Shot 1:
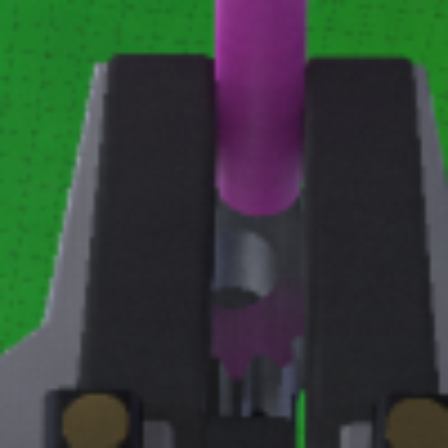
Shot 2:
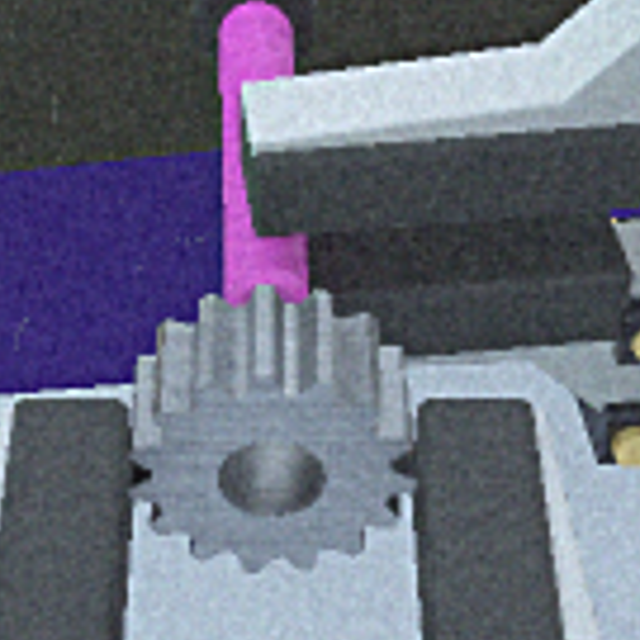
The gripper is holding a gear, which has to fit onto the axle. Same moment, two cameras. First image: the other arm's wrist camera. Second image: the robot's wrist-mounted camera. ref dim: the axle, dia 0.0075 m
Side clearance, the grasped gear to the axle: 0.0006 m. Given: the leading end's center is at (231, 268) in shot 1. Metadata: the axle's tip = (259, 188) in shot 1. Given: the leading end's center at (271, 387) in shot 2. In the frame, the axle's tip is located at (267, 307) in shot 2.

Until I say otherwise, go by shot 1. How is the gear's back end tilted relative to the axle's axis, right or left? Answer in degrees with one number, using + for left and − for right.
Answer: 0
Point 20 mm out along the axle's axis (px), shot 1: (258, 310)
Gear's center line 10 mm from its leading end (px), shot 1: (232, 322)
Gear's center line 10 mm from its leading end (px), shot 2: (271, 475)
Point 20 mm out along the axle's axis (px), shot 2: (275, 470)
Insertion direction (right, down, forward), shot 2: [-0.02, -0.67, 0.74]
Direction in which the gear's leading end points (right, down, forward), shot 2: [0.02, -0.67, 0.75]
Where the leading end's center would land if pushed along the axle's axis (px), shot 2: (267, 286)
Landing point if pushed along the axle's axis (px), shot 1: (231, 187)
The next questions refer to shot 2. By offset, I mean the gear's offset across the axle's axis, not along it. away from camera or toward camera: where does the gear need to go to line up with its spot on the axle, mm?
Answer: away from camera, 2.5 mm
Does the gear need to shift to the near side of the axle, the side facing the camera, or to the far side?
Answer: far
